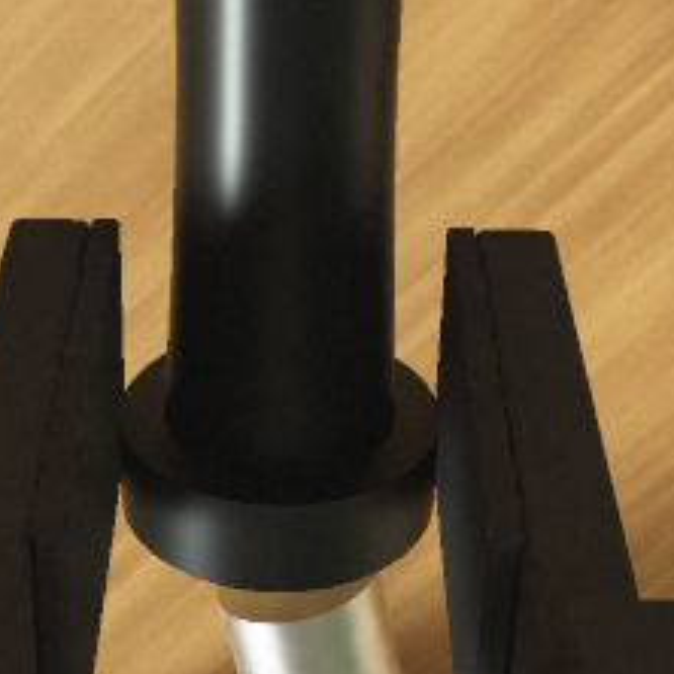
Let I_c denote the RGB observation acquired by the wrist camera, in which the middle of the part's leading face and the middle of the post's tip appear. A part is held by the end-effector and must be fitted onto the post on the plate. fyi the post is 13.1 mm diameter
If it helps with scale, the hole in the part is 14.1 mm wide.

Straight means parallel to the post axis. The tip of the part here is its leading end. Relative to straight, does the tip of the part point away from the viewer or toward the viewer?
away

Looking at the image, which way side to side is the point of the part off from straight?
Left
